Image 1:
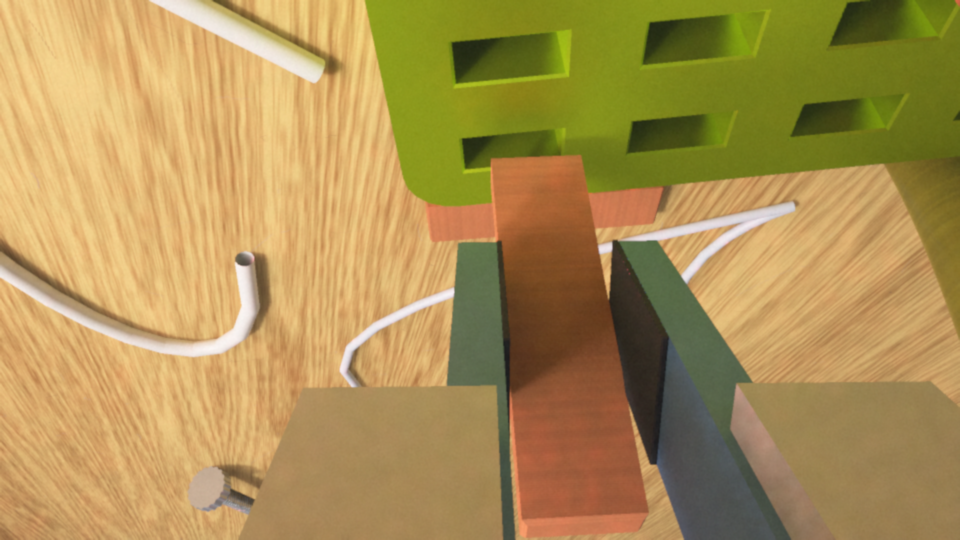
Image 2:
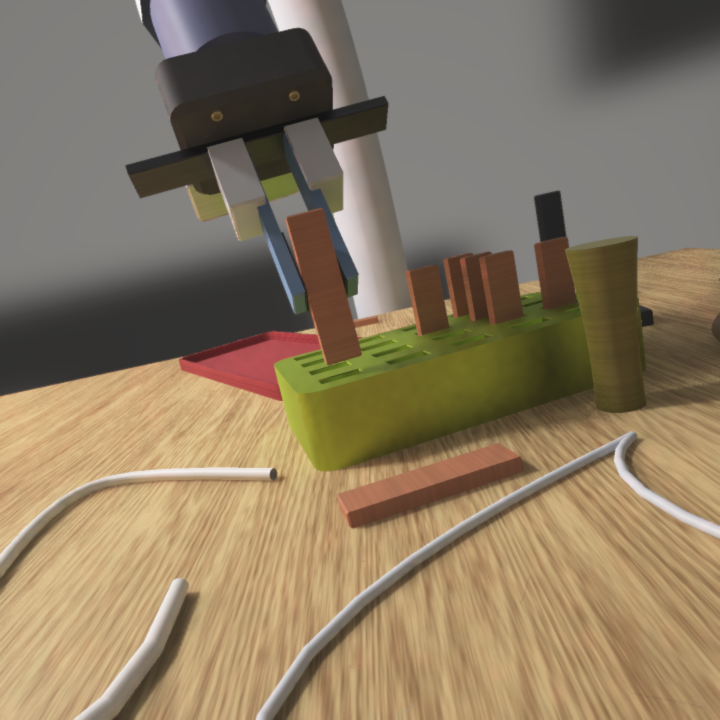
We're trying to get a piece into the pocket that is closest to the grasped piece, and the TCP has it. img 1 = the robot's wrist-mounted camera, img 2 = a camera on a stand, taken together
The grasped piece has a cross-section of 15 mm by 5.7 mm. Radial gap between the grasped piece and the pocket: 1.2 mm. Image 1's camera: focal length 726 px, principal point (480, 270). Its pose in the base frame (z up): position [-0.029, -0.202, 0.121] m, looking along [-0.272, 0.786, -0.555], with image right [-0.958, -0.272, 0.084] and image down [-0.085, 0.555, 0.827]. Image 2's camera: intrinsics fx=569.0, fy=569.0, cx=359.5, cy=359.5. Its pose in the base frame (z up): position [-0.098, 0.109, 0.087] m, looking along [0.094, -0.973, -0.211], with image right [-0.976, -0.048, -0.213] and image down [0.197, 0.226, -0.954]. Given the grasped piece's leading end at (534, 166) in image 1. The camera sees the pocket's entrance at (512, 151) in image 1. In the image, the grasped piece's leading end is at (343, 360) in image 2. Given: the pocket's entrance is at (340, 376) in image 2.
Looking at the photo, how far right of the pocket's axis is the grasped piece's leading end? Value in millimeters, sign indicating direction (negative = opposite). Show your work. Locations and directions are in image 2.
Tip at (343, 360), pocket at (340, 376)
Gap along the axis ≈ 5.7 mm
Pushed straight in, it lands at (346, 373)
Its miss has a component of 6.6 px right
Scale that way ≈ 2.44 px/mm
Offset = 6.6 / 2.44 = 2.7 mm
=> 2.7
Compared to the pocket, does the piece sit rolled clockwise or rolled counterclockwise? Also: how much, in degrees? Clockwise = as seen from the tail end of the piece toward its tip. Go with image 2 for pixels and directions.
3 degrees clockwise
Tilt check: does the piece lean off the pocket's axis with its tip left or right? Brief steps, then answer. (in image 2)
Tip at (343, 360)
50 mm back along its center line: (311, 239)
If it were straight, that would be at (316, 238)
The difference has a component of 5.1 px left
At about 2.54 px/mm, that's 5.1 / 2.54 = 2.0 mm
Its tail end leans asin(2.0 / 50) = 2° that way, so its tip points right
=> Right
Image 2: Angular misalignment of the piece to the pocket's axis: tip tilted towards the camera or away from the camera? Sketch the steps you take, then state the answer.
If it were straight, the piece would be seen about 78° from end-on
It's seen about 81° from end-on
Its tail end leans 81 - 78 = 3° away from the camera, so its tip points towards the camera
=> Towards
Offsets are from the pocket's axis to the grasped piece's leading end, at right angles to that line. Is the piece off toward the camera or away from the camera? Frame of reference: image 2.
away from the camera
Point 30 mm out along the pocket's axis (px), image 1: (534, 295)
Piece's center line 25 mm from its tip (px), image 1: (550, 286)
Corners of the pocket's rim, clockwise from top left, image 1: (461, 140), (562, 130), (561, 162), (465, 171)
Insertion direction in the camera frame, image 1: [-0.08, -0.83, 0.56]
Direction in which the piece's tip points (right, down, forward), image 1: [-0.05, -0.80, 0.60]
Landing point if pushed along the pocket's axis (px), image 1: (530, 141)
